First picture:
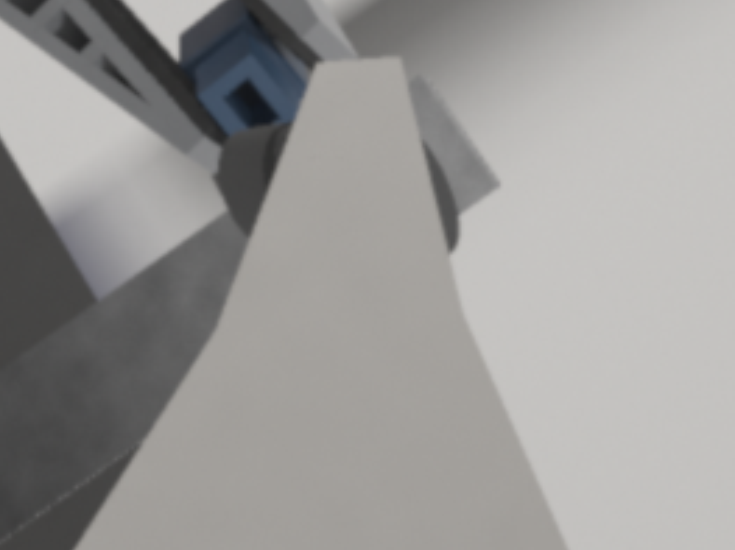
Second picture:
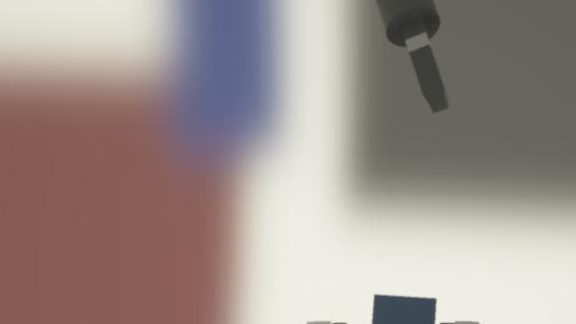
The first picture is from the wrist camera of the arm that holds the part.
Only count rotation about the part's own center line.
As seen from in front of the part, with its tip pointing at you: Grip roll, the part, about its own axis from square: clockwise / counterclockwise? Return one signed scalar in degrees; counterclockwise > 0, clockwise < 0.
-16
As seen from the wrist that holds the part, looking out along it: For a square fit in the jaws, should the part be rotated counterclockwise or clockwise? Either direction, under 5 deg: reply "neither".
Clockwise
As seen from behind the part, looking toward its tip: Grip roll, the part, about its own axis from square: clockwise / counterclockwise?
Counterclockwise
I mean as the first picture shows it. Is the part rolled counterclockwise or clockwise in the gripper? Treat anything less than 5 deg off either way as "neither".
Counterclockwise
